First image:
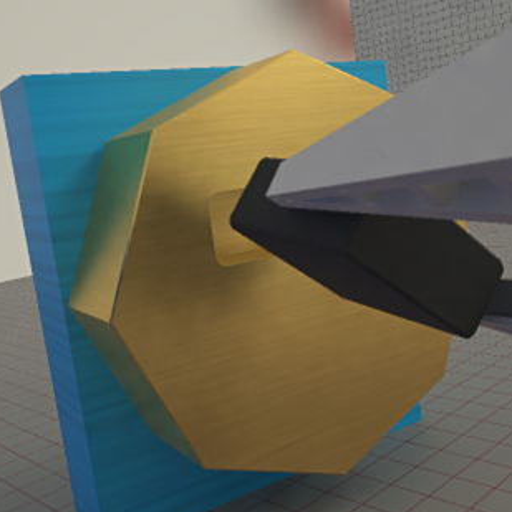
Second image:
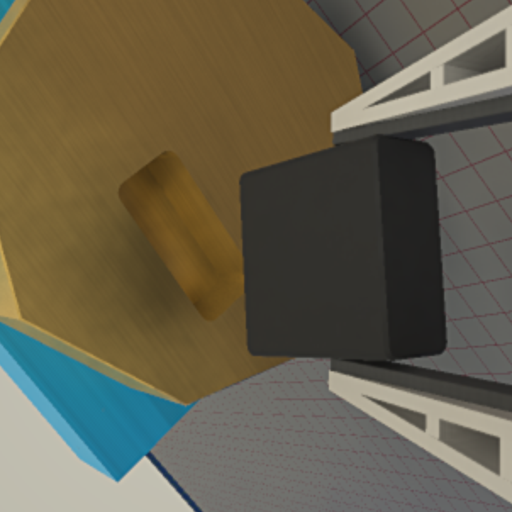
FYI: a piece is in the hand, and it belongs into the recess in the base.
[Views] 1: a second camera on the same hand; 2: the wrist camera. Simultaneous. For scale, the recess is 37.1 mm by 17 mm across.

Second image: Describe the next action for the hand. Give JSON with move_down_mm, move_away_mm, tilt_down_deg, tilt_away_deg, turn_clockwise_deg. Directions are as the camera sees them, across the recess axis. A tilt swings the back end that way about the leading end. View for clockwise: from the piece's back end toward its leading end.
{"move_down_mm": -6.2, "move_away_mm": -5.9, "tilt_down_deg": 4, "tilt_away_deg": -5, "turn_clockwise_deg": -38}
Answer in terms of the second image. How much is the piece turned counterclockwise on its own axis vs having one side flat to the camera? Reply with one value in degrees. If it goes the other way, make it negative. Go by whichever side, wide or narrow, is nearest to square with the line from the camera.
-5
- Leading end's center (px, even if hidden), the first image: [307, 231]
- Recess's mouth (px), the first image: [281, 218]
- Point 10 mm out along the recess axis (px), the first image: [305, 218]
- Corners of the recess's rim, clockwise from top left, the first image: [206, 193], [339, 173], [346, 240], [217, 268]
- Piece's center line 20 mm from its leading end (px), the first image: [371, 246]
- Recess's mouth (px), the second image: [190, 237]
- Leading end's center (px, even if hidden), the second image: [272, 263]
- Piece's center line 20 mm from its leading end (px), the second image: [344, 254]
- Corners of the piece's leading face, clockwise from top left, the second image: [239, 175], [295, 180], [303, 348], [247, 353]
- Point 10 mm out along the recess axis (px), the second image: [213, 235]
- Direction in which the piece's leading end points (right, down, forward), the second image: [-0.63, 0.08, 0.77]
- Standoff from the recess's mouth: 22.7 mm
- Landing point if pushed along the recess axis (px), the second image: [214, 264]
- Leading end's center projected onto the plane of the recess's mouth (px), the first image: [251, 229]
